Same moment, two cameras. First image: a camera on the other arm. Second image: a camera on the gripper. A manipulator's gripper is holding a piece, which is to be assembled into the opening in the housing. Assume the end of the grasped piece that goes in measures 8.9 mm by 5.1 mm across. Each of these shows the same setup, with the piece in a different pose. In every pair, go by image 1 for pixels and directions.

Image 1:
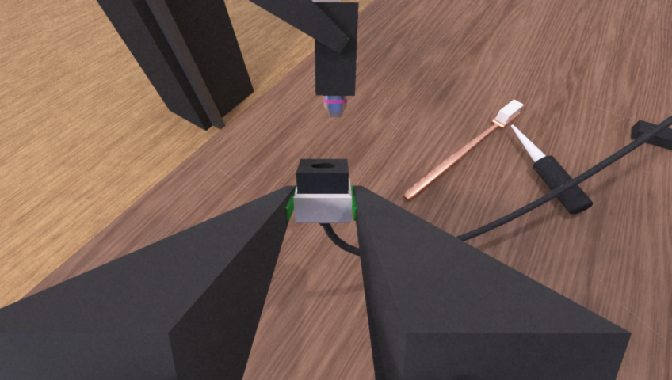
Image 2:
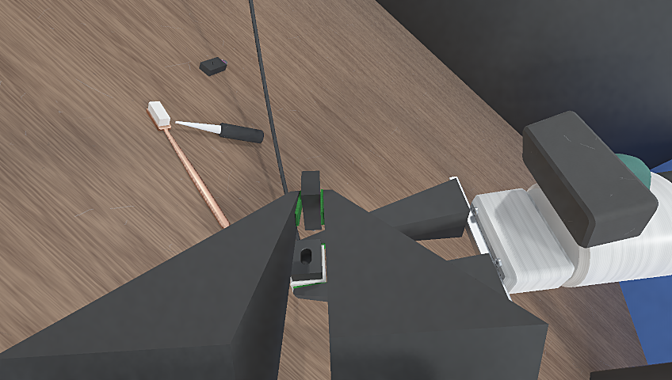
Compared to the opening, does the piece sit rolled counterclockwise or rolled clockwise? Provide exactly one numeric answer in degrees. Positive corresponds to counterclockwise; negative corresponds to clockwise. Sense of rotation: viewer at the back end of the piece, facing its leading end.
-0.4

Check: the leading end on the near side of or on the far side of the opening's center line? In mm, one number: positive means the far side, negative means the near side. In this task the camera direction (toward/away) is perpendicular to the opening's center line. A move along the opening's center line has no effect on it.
-6.6
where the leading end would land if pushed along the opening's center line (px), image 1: (335, 170)
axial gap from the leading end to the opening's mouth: 22.6 mm

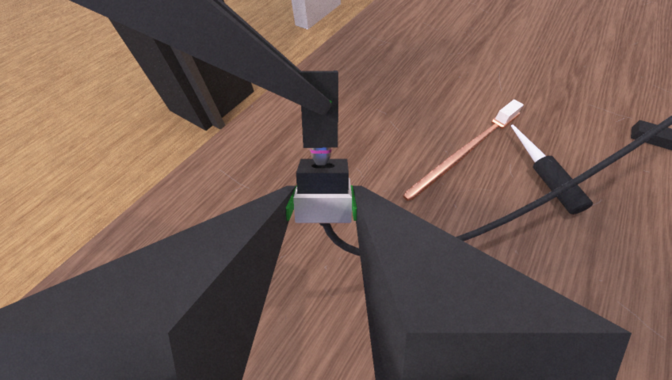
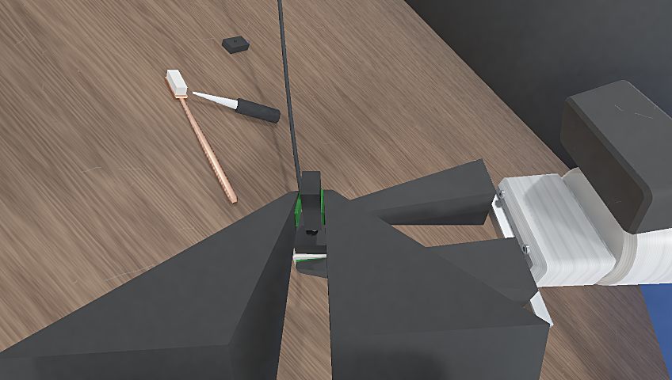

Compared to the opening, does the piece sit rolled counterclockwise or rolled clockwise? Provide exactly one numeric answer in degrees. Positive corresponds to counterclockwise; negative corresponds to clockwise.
+1.7

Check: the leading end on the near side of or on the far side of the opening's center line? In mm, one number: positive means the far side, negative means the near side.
-1.4
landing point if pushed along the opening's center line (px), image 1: (321, 166)
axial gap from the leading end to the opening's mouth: 1.3 mm

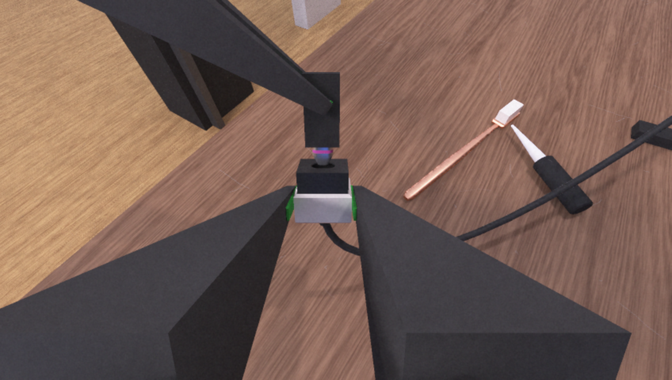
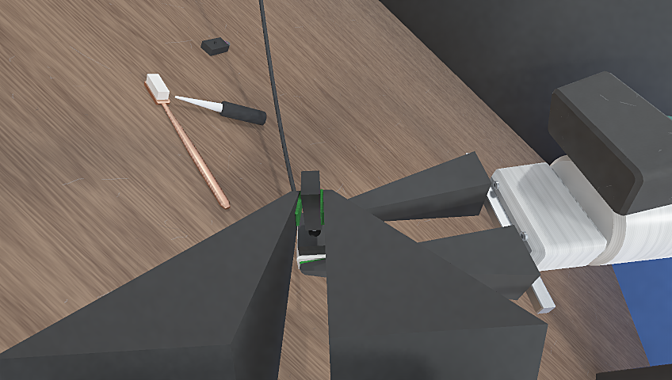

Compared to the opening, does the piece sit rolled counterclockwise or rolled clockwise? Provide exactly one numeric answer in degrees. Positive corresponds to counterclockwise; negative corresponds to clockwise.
0.0

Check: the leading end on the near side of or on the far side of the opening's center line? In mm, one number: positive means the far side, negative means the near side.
0.0
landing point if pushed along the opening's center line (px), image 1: (323, 165)
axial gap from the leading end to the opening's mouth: 0.7 mm

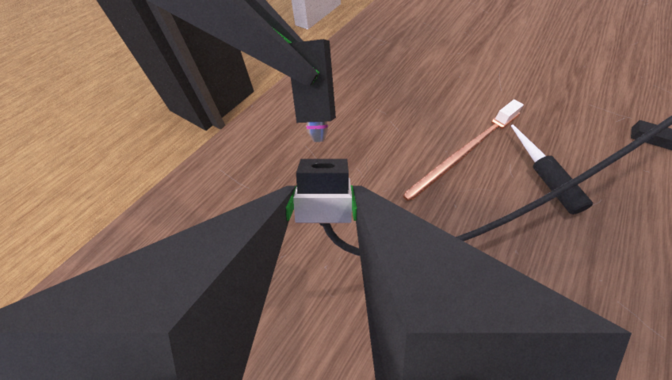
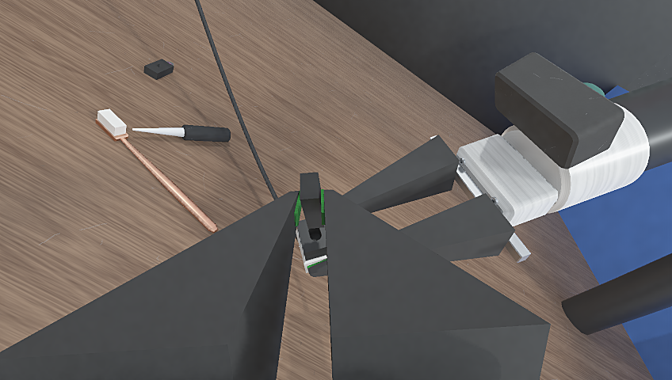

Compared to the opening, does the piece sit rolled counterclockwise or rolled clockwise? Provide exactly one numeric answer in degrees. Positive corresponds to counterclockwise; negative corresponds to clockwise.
-13.6

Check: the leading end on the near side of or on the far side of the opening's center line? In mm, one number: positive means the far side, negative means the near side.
-1.9
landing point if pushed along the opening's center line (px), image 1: (319, 167)
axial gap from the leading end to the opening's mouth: 11.5 mm
